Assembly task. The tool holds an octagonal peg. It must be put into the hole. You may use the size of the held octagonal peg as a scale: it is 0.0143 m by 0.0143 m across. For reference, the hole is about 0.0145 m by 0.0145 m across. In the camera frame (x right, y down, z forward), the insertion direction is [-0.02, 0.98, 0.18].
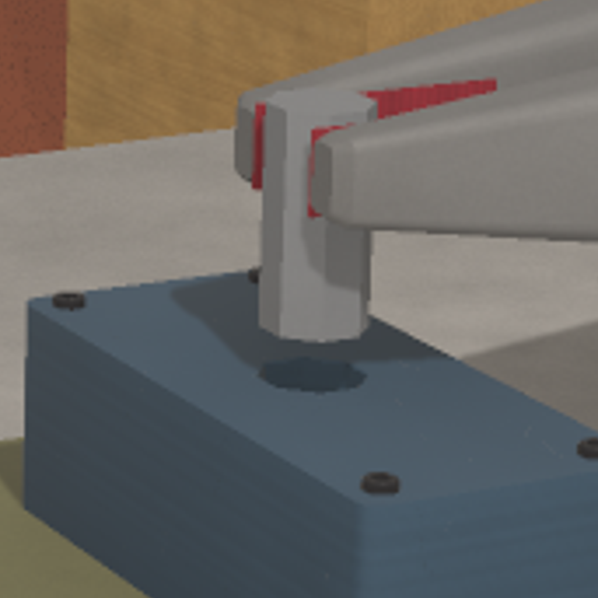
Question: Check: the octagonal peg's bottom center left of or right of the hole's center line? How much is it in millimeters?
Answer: 0.0 mm

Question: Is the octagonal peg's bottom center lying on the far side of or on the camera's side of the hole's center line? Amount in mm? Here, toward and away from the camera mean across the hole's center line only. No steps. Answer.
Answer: 0.0 mm

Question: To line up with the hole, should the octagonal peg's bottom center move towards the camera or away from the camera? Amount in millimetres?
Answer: 0.0 mm
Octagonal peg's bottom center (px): (313, 325)
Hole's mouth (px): (311, 374)
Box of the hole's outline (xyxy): [257, 357, 366, 391]
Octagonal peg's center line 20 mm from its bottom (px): (318, 185)
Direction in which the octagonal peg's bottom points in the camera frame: [-0.02, 0.98, 0.18]
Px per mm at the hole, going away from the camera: 2.2
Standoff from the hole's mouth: 7.1 mm
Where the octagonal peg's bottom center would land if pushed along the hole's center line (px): (311, 374)
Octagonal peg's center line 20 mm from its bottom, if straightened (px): (318, 185)
